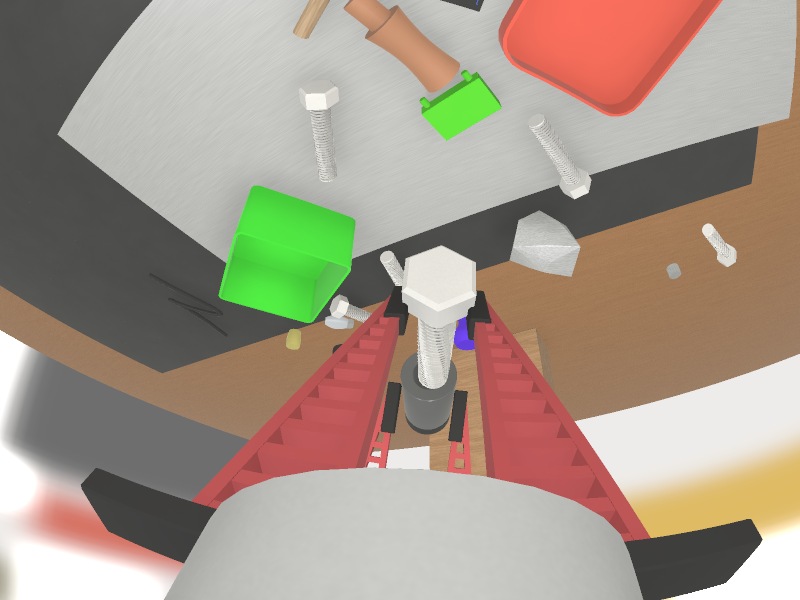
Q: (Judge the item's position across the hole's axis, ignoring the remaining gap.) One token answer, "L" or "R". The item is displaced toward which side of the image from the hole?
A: R
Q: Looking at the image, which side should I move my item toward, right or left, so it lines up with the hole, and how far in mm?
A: Left, 2 mm
